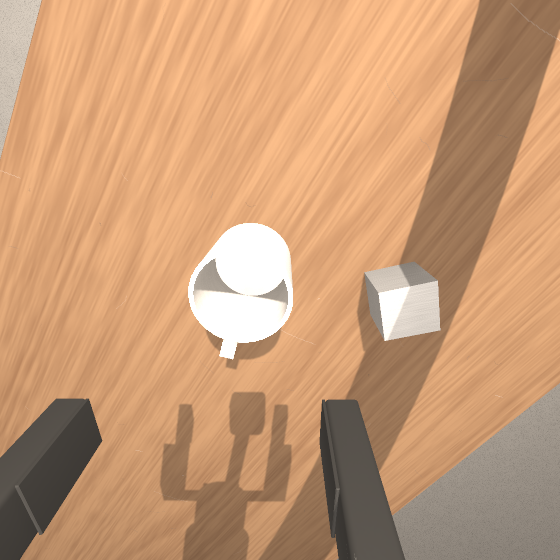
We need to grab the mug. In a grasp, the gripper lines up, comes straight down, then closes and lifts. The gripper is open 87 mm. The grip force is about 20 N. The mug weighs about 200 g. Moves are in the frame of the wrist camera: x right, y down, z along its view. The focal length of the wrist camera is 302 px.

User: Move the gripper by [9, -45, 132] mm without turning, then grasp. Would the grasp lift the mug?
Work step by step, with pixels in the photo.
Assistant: Open fingertips: [203, 291] and [309, 291]
Their height above the table: 57 mm
Way in: a finger hits the mug at [193, 293].
Answer: No
